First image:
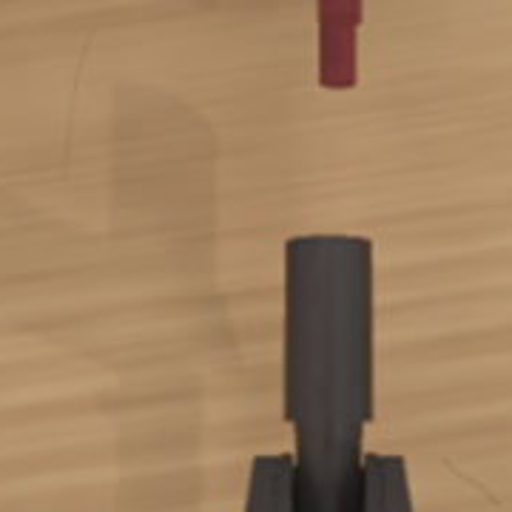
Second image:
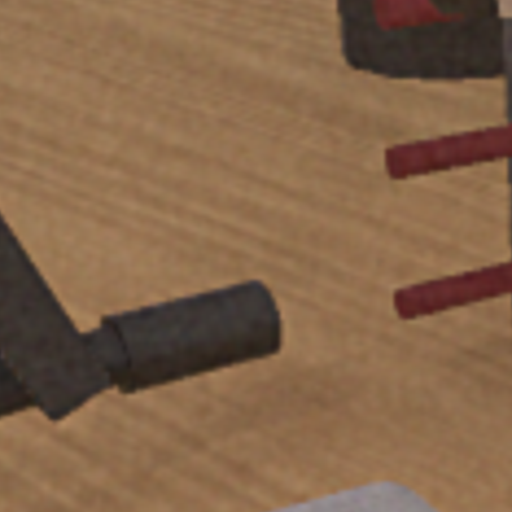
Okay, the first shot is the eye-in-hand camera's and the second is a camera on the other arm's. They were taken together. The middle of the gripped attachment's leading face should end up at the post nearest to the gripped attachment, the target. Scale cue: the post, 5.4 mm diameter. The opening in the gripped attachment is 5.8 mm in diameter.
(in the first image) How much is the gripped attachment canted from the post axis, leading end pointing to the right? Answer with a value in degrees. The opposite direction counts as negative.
0

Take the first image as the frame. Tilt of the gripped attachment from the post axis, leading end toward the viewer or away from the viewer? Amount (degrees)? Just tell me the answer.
1 degree toward

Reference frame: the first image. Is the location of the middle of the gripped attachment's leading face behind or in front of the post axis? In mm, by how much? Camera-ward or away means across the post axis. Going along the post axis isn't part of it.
3 mm in front

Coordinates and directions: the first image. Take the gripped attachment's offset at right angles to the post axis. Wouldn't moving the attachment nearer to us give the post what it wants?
No
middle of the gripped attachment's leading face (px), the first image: [328, 240]
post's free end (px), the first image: [337, 83]
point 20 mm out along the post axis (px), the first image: [338, 224]
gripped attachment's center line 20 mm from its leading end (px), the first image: [328, 392]
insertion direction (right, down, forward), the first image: [0.00, -0.99, 0.16]
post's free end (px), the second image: [401, 304]
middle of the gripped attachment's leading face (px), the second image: [265, 317]
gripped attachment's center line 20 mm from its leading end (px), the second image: [139, 349]
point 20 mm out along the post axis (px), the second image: [287, 333]
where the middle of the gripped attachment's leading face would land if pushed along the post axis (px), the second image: [396, 285]
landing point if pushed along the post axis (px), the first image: [328, 77]

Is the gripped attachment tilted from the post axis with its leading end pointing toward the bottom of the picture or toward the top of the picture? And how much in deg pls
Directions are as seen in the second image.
1 degree up

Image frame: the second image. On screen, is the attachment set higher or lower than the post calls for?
higher

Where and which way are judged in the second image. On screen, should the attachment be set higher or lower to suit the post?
lower
